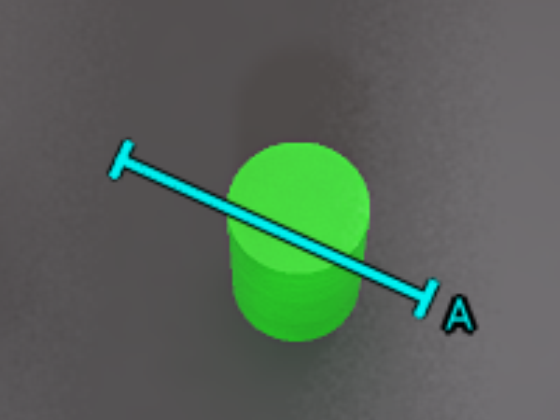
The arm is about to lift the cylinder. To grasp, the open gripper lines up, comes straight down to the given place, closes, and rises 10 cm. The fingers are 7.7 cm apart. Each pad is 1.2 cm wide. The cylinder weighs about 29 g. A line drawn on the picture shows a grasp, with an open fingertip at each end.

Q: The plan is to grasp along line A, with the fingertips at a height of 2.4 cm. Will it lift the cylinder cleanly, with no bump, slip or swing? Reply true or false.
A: true
